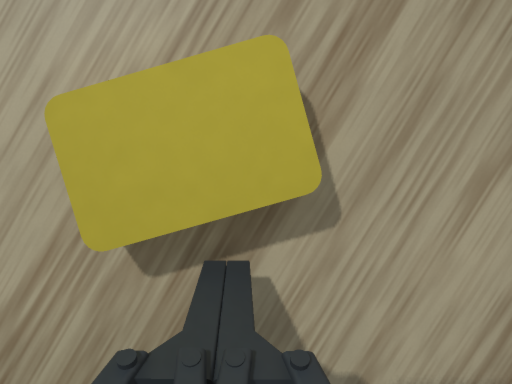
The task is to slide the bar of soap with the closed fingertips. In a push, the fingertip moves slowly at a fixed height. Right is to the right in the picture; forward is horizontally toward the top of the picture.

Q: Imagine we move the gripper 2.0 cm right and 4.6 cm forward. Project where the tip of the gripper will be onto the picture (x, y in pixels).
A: (286, 143)

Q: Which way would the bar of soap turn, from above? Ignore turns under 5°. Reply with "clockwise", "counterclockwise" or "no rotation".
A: counterclockwise
